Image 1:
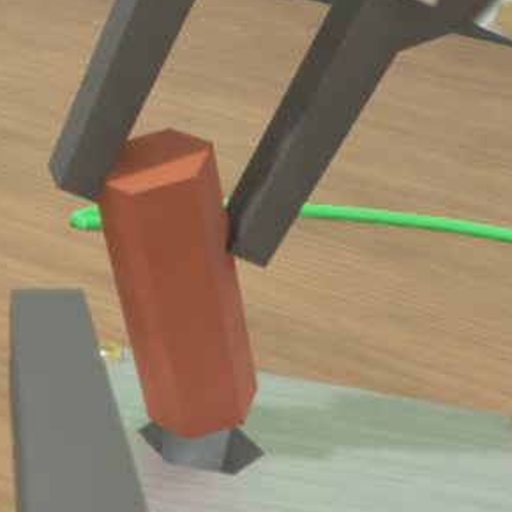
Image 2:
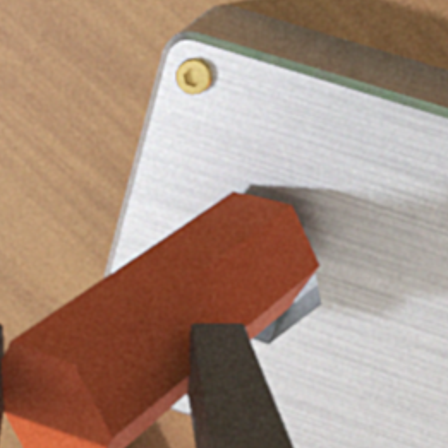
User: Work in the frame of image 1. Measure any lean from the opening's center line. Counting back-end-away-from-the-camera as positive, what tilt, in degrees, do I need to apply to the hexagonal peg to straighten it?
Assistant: 15 degrees
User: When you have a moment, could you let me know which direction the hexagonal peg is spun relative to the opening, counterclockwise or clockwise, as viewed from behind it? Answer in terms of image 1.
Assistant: Counterclockwise
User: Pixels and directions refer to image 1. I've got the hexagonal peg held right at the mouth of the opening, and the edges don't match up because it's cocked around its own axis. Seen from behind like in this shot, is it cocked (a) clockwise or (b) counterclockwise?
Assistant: b
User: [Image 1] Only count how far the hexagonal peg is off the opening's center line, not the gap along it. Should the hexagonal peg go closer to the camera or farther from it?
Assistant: Closer
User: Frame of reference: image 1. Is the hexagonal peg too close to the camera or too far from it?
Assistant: Too far
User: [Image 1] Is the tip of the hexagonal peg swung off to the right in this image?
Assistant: Yes.
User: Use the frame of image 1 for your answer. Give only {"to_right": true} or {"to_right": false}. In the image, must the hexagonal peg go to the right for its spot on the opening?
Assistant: {"to_right": true}
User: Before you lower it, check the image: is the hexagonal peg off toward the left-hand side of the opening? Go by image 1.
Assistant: Yes
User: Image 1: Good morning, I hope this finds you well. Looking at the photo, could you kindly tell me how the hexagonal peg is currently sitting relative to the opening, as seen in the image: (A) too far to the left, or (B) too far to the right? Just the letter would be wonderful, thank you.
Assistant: A
